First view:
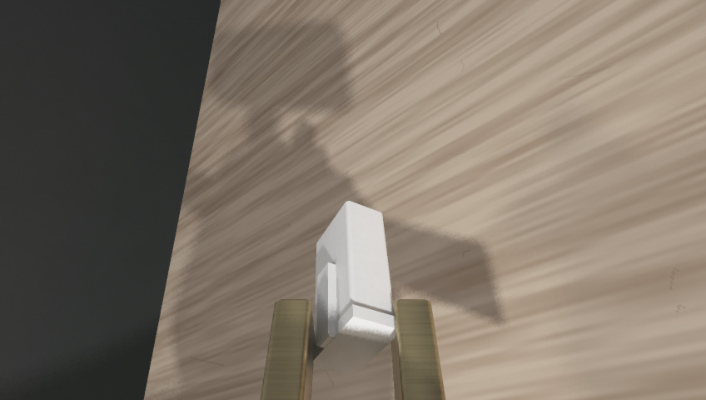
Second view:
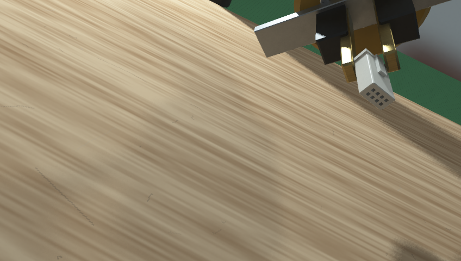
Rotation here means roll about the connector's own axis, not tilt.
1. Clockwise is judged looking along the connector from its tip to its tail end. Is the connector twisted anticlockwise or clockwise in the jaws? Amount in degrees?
28° anticlockwise
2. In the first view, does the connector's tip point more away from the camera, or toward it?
away
